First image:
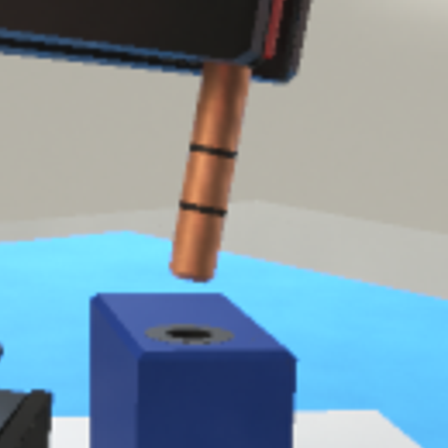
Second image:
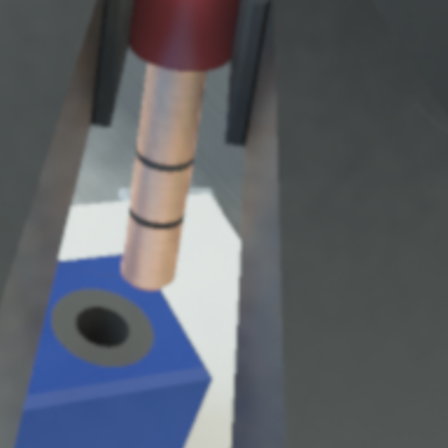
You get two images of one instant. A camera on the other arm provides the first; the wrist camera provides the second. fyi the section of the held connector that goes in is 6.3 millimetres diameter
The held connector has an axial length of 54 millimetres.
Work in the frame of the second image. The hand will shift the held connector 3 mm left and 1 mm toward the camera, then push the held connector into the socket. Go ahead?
No. Swing the held connector's upper end 9.4° right and 5.0° toward the camera, pivoting on its leading end. Then make that move, and guide it straight in.
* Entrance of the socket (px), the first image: [189, 334]
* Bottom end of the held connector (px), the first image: [190, 280]
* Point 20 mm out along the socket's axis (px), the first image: [193, 186]
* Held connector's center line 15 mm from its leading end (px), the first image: [210, 166]
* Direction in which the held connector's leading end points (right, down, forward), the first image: [-0.19, 0.95, 0.25]
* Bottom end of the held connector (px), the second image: [147, 279]
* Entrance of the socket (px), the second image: [102, 327]
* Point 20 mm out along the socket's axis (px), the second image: [145, 199]
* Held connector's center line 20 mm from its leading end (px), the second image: [168, 129]
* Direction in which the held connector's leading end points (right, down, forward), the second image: [-0.11, 0.89, 0.44]
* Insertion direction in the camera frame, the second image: [-0.25, 0.81, 0.53]
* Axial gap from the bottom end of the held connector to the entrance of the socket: 8 mm
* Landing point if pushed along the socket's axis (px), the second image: [130, 328]
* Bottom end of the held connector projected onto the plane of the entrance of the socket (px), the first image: [188, 339]
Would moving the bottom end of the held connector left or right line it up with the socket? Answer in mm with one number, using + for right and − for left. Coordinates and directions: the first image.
0
